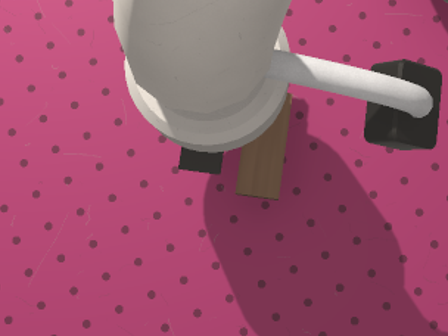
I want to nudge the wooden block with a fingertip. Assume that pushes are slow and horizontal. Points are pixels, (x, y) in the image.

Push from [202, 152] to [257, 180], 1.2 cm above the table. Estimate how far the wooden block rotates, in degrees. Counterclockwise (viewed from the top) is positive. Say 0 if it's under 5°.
28
